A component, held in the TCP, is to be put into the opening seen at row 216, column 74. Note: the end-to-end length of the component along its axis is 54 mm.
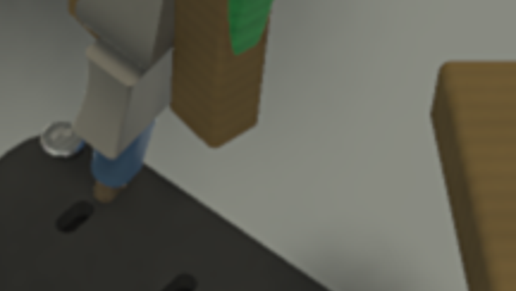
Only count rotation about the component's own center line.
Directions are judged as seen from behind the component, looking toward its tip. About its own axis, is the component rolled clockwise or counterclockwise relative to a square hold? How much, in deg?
counterclockwise, 15°
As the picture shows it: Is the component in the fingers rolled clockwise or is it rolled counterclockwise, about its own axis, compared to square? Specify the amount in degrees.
counterclockwise, 15°
